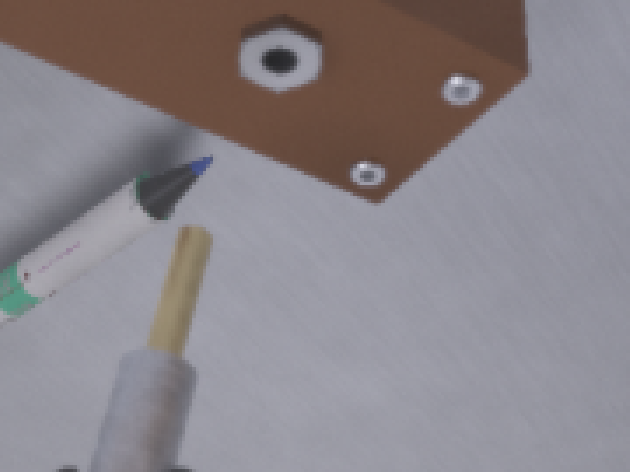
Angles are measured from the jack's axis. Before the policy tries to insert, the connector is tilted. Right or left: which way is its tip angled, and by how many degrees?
Right, 8 degrees
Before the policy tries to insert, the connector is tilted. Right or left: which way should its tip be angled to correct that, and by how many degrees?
Left, 8 degrees
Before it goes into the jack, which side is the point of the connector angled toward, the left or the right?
It's angled toward the right.
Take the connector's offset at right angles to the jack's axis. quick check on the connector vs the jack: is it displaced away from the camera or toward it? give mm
away from the camera, 3.2 mm
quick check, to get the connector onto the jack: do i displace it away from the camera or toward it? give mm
toward the camera, 3.2 mm
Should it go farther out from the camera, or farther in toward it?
Farther in toward the camera, 3.2 mm.
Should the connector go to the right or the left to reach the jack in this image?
The right
